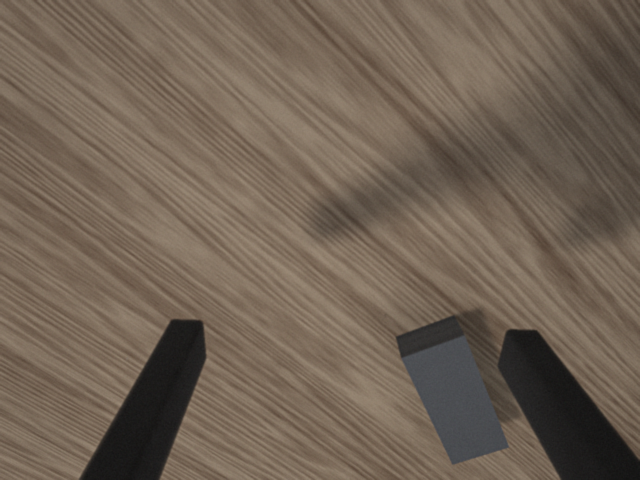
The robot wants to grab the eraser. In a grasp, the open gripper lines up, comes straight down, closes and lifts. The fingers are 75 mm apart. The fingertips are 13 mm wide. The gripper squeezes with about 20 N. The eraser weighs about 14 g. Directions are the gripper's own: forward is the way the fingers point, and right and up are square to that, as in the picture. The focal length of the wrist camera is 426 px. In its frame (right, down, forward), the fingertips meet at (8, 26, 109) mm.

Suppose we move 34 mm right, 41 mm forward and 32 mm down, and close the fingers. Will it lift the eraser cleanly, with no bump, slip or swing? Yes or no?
Yes
